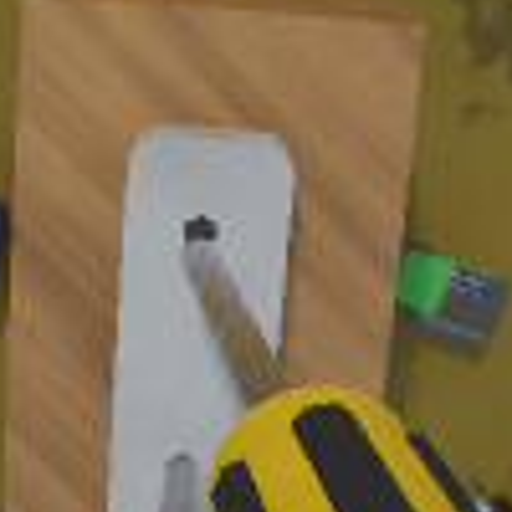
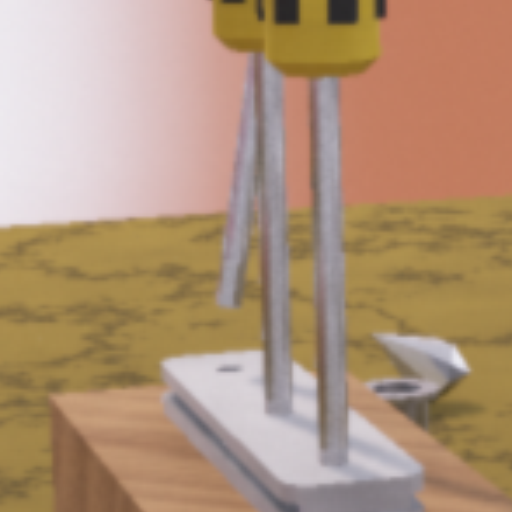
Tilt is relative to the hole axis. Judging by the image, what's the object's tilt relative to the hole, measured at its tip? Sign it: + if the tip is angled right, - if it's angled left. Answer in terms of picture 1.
-10°
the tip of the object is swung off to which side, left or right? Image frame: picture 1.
left
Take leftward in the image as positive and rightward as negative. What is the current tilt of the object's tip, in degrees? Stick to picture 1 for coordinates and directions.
10°
